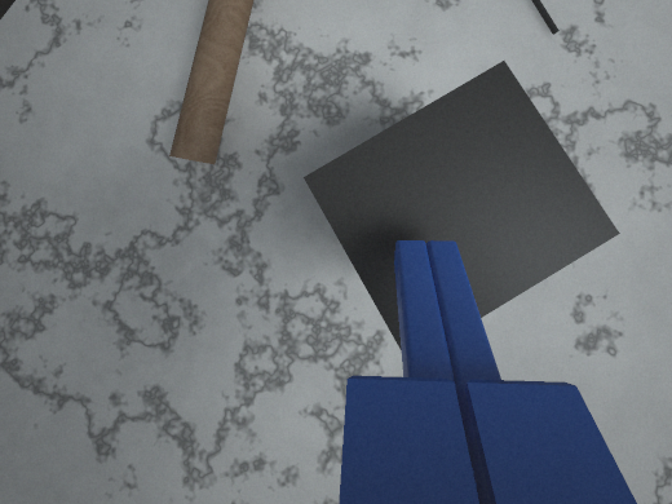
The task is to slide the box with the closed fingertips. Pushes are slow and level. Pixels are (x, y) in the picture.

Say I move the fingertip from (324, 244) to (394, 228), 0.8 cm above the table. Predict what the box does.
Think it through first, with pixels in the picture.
In the picture, it goes mostly right.
The center of mass is at (429, 200). Projected to the push's height, it's at (416, 199).
The push's line passes below the center of mass.
Pushing right, below the center of mass, turns it counterclockwise.
Answer: It slides, and turns counterclockwise by about 15° (seen from above).
